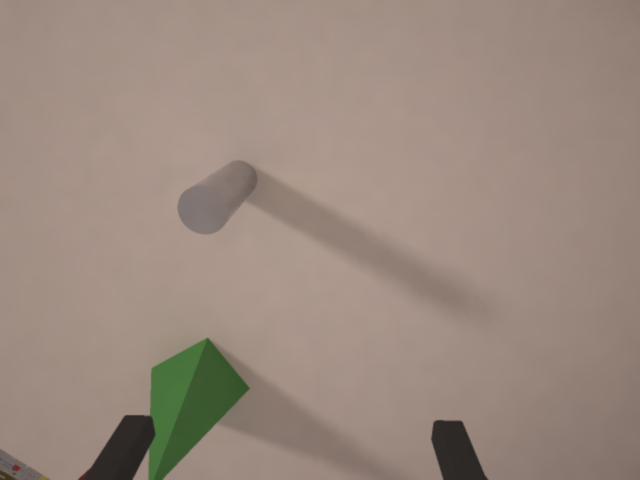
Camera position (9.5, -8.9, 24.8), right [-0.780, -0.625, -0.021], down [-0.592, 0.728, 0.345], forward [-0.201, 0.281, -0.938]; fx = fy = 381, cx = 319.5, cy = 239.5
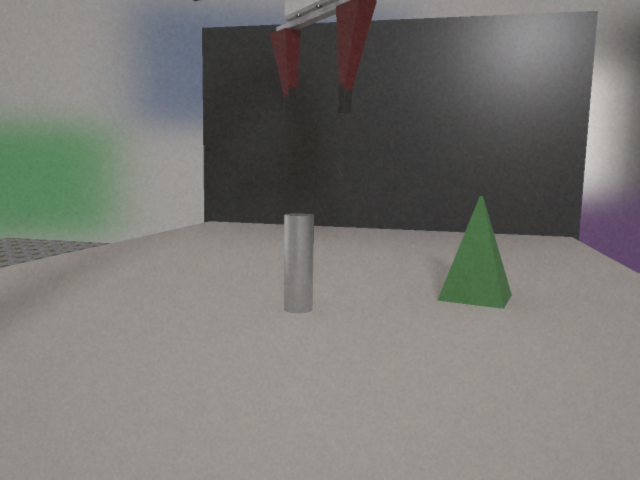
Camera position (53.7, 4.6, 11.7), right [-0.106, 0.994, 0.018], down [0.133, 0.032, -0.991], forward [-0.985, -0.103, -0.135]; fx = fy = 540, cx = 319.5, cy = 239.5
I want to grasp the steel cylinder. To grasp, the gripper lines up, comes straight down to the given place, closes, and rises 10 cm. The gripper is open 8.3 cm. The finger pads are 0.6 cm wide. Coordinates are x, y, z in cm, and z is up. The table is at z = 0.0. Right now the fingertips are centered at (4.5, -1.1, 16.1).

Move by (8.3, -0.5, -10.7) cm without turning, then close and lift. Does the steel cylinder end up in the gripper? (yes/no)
no

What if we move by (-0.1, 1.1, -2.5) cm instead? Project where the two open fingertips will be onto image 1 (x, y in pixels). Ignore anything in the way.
(172, 390) and (395, 393)

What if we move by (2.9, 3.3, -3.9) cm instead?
(91, 360) and (296, 363)

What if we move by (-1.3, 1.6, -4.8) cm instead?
(209, 374) and (399, 377)

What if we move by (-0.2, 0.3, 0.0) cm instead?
(154, 434) and (428, 439)

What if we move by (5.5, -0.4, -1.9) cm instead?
(34, 283) and (296, 286)

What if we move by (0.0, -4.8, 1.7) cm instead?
(229, 359) and (604, 365)

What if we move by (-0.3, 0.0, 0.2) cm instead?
(160, 436) and (441, 441)
